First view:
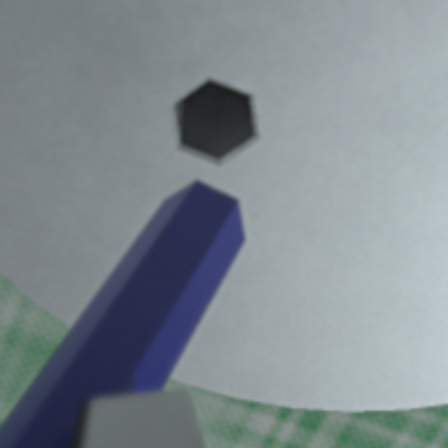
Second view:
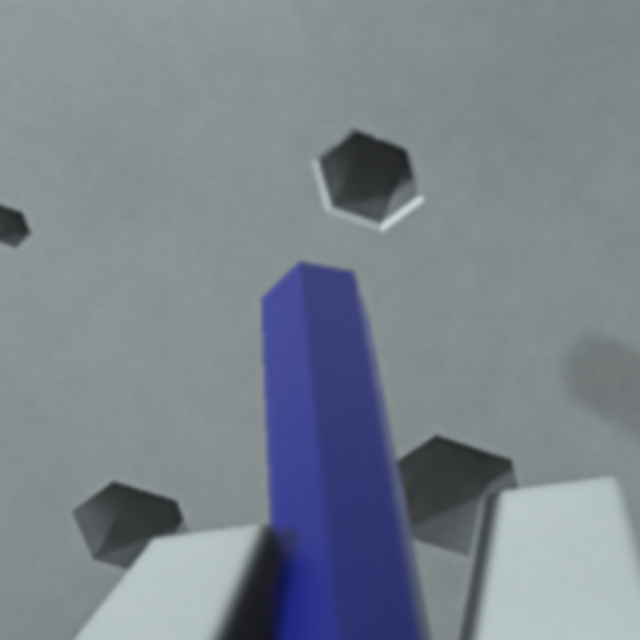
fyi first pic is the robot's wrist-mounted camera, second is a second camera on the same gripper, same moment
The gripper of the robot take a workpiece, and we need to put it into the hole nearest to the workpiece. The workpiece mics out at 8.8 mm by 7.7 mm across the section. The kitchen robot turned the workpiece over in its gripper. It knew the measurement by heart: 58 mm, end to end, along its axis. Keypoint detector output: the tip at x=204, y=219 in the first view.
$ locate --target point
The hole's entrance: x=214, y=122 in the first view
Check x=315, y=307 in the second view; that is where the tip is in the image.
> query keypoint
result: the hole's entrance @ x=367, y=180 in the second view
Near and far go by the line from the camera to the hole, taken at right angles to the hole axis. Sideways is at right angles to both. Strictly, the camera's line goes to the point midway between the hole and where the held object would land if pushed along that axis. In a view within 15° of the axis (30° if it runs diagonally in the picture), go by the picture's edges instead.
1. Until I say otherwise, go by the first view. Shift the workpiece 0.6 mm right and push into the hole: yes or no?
No. Swing the workpiece's back end 17 degrees right and 3 degrees to the near side, pivoting on its tip. Roll it 2 degrees clockwise, as seen from its back end. Then make that move, and push it straight in.
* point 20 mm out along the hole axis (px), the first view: x=211, y=201
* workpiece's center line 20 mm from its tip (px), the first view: x=128, y=339
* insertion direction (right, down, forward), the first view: [0.02, -0.45, 0.89]
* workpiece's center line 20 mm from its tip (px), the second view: x=331, y=442
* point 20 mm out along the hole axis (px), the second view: x=319, y=283
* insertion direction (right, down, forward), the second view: [0.02, -0.47, 0.88]
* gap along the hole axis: 23.9 mm
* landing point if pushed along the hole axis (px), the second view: x=373, y=180
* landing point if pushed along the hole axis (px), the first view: x=209, y=122
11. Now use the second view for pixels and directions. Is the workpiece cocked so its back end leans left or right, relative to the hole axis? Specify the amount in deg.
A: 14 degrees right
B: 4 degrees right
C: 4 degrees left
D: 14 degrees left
A
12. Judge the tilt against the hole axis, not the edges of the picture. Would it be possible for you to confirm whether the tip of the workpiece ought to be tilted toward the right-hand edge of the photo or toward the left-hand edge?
It ought to be tilted toward the right-hand edge.
